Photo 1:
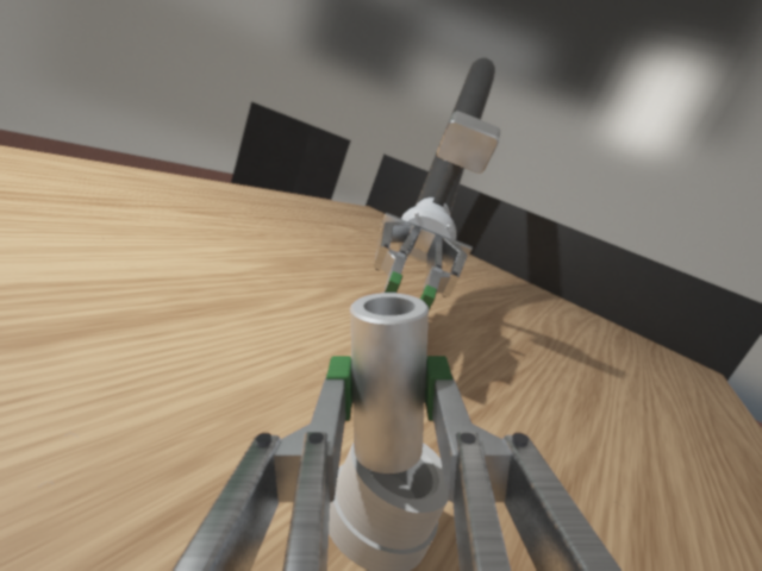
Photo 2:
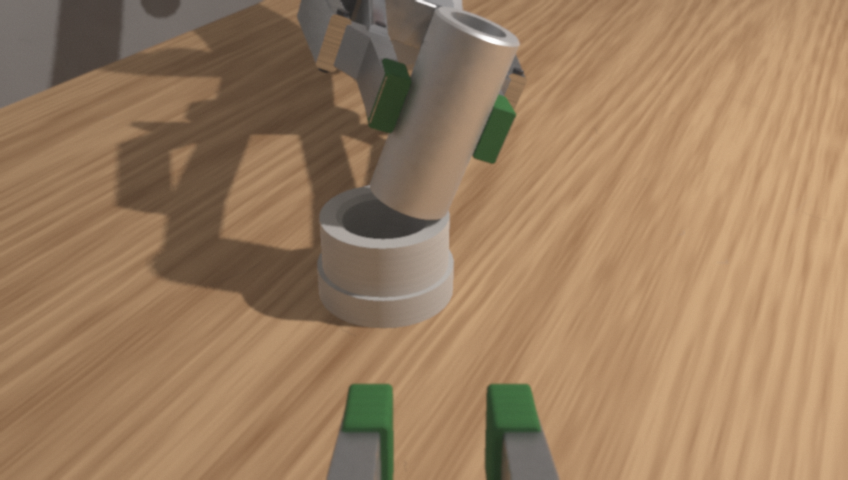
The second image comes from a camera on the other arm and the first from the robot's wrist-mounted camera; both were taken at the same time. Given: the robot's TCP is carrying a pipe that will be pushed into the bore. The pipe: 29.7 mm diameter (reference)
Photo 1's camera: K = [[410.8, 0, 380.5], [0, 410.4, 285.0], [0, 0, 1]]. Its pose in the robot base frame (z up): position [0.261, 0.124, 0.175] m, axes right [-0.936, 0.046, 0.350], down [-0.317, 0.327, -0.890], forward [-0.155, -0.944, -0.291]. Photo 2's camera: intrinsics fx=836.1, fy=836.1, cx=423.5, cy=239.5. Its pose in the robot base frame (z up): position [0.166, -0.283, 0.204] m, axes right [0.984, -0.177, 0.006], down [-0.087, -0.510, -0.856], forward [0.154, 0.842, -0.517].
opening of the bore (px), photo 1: [401, 465]
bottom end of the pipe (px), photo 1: [388, 447]
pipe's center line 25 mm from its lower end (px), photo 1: [388, 398]
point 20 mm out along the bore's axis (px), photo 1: [419, 429]
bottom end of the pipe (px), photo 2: [408, 197]
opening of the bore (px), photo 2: [384, 214]
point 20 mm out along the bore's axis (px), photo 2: [383, 164]
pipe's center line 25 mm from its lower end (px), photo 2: [433, 136]
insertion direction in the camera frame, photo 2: [-0.01, 0.86, 0.52]
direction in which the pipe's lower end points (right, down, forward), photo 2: [-0.35, 0.83, 0.43]
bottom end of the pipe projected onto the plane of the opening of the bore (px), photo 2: [409, 213]
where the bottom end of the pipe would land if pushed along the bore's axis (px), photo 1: [382, 459]
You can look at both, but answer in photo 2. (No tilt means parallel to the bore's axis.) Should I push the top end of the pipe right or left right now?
Left
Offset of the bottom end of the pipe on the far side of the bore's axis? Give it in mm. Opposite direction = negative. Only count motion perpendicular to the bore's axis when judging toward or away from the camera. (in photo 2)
0.5
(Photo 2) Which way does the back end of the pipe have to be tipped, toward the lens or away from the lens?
Toward the lens
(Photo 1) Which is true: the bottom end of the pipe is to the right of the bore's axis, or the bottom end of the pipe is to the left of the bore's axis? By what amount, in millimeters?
8.5 mm left
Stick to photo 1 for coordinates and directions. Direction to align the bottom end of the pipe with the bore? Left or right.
right
